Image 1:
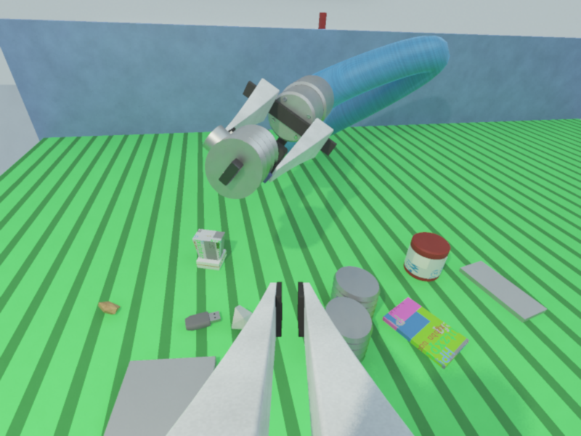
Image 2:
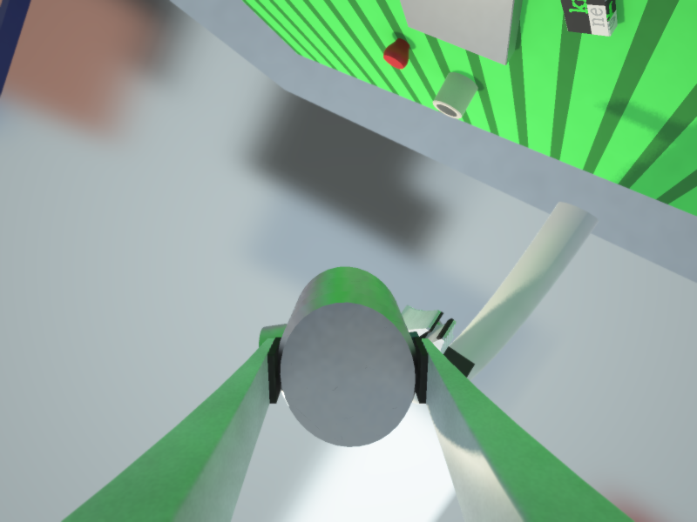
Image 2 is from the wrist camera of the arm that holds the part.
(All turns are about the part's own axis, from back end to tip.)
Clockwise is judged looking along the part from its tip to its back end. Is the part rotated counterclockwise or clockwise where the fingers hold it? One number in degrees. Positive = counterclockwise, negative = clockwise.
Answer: -8
